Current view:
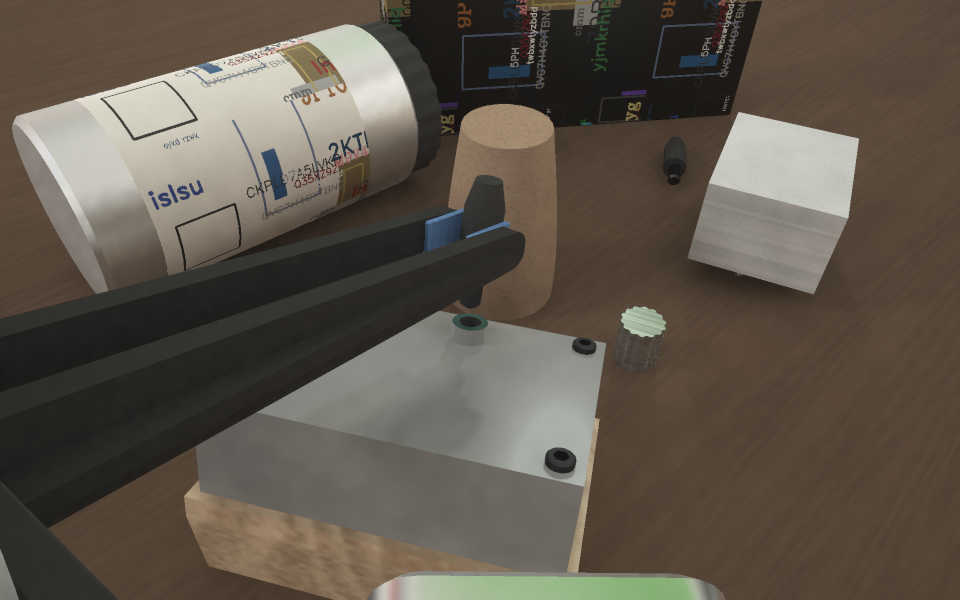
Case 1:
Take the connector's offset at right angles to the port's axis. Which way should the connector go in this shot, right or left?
It should go right.
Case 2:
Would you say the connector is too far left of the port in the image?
Yes
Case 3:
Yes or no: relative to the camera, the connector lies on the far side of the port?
Yes
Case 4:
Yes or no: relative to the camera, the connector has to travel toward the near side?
Yes
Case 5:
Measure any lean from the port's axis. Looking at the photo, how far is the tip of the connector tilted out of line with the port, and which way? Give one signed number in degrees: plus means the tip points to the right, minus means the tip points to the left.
-3°
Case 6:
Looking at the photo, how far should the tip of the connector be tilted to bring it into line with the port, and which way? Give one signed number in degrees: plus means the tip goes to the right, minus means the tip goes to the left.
3°
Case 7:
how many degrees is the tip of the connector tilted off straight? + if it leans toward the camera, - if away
-3°
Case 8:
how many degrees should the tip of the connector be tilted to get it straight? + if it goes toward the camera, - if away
+3°
